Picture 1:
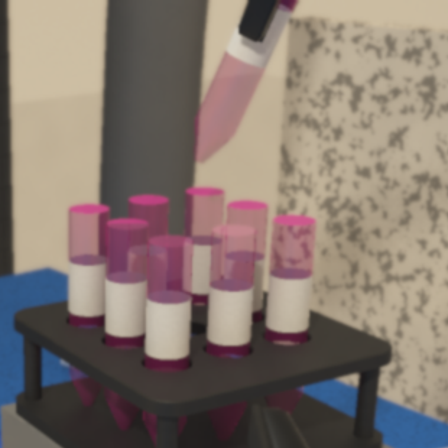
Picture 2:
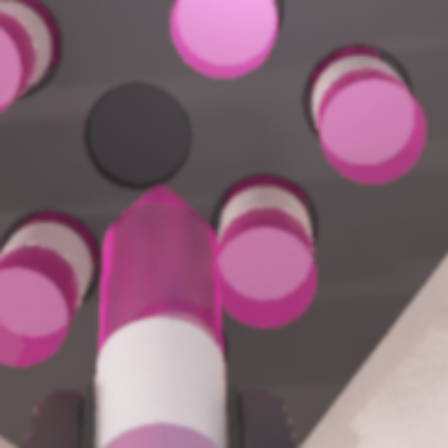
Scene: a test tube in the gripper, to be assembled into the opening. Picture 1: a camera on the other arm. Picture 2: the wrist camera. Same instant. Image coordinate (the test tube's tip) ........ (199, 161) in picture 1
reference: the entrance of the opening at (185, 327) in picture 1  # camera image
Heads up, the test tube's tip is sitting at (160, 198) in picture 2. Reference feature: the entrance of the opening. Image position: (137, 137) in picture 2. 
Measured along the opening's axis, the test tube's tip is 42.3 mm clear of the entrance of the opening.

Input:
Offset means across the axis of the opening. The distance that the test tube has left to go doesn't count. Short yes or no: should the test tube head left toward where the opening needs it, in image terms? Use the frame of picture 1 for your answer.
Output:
Yes
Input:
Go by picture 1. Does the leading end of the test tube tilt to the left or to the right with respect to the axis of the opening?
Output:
left
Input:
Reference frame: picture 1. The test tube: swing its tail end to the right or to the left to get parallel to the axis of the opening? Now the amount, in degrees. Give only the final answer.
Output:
22 degrees left
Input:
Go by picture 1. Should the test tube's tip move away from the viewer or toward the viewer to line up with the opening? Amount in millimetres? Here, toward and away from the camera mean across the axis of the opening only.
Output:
4.5 mm toward
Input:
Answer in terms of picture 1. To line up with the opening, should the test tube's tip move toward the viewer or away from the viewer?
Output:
toward
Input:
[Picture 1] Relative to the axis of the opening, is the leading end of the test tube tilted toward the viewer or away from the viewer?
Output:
away
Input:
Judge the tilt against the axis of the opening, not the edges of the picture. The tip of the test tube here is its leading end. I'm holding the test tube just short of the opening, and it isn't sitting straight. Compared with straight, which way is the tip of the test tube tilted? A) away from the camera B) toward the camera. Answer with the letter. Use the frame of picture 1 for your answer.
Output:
A
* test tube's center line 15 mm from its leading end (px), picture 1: (224, 105)
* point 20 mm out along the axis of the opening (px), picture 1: (187, 252)
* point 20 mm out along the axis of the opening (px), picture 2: (125, 160)
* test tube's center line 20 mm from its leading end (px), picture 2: (160, 319)
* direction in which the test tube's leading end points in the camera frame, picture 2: [0.00, -0.59, 0.81]
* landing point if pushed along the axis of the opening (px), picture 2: (179, 140)
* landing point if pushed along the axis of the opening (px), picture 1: (192, 322)
